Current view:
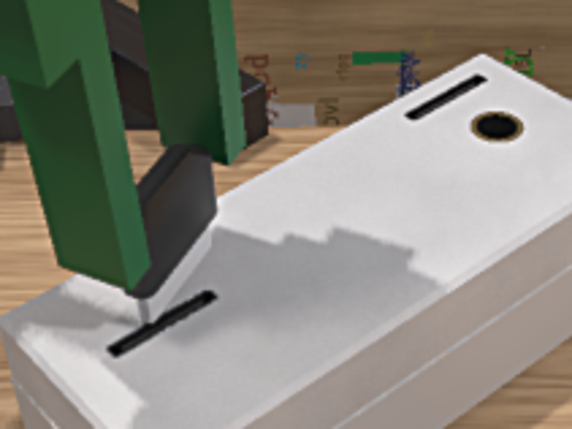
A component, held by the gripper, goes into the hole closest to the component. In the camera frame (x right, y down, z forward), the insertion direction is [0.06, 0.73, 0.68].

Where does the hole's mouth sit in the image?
[163, 322]
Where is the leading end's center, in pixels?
[177, 280]
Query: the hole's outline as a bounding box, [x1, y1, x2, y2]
[105, 288, 218, 358]
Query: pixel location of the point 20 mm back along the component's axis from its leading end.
[167, 225]
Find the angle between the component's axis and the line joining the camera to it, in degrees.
44
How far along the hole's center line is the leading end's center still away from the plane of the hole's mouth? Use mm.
2 mm
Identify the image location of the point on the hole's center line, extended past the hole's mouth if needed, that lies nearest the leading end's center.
[162, 316]
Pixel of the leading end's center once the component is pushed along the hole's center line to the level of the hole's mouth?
[178, 287]
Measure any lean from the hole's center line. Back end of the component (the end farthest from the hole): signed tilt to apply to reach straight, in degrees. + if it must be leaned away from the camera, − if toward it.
3°
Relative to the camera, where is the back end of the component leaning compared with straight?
Toward the camera
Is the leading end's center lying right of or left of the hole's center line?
right
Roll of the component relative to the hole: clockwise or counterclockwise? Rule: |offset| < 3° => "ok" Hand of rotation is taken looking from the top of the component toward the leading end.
counterclockwise
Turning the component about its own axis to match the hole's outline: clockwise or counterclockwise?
clockwise
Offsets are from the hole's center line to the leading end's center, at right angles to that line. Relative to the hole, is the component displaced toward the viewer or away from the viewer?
Away from the viewer
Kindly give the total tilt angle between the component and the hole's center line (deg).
3
